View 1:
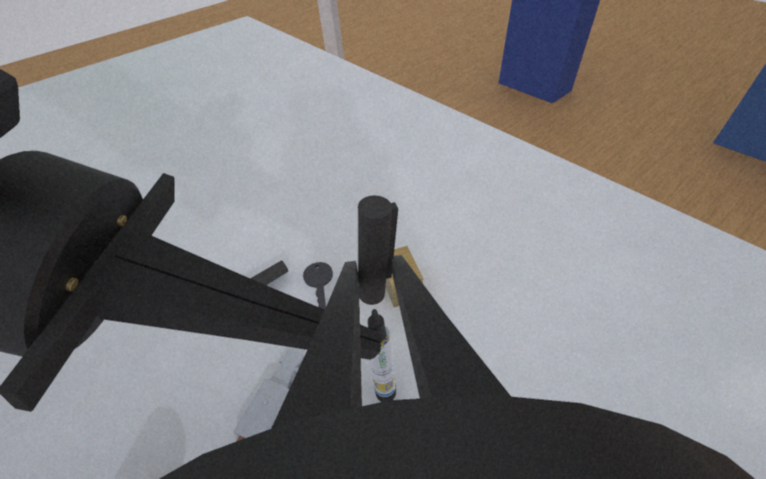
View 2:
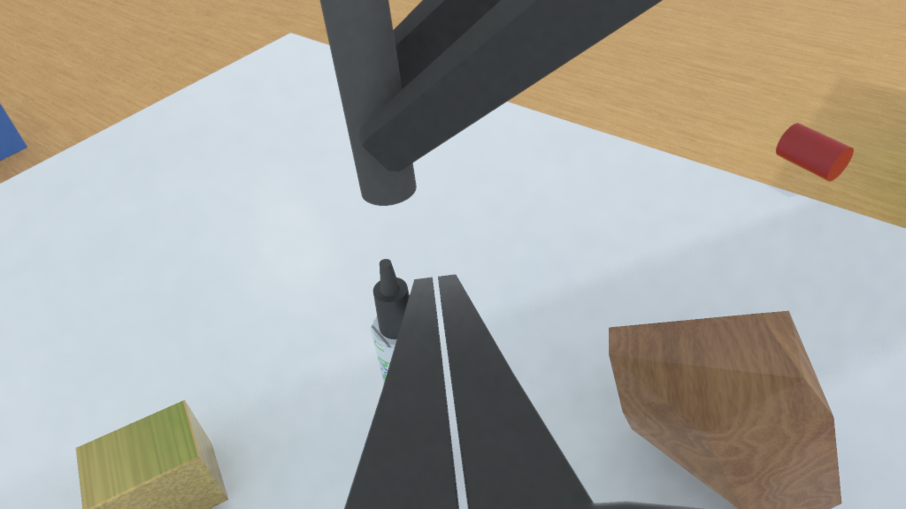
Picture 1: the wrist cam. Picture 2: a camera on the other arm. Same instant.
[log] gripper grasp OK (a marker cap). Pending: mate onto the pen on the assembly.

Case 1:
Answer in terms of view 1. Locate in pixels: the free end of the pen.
[374, 311]
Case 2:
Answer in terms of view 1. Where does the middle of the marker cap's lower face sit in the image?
[371, 293]
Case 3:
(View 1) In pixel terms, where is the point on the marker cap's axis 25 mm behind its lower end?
[373, 257]
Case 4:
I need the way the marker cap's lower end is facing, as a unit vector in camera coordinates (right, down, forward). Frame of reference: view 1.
[-0.04, 0.68, 0.73]
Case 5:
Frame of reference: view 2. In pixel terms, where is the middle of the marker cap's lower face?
[389, 191]
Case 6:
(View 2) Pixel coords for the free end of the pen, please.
[385, 262]
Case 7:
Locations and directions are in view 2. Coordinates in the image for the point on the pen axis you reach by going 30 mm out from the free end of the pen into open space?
[365, 159]
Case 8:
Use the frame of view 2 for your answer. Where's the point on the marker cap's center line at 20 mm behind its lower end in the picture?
[373, 106]
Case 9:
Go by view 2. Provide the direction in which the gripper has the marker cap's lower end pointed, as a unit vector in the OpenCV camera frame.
[0.10, 0.79, 0.61]
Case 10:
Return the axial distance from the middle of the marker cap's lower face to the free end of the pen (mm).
20.6
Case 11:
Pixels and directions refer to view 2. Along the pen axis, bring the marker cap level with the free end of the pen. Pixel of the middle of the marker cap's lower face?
[400, 258]
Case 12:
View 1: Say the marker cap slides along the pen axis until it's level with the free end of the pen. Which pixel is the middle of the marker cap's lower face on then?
[375, 318]
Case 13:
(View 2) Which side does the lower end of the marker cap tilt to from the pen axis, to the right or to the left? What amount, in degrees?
1° right
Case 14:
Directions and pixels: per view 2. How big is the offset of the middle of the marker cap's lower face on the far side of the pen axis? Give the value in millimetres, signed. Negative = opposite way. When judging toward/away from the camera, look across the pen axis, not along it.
0.4
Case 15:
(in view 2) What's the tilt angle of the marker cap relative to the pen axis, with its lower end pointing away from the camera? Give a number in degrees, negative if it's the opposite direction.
-6
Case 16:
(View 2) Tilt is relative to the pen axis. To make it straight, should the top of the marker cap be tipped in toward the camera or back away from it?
It should be tipped 6 degrees in toward the camera.
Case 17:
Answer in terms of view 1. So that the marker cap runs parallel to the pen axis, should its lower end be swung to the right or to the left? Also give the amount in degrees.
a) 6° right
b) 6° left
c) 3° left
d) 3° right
a
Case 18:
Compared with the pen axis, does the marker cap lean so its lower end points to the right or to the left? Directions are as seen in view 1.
left
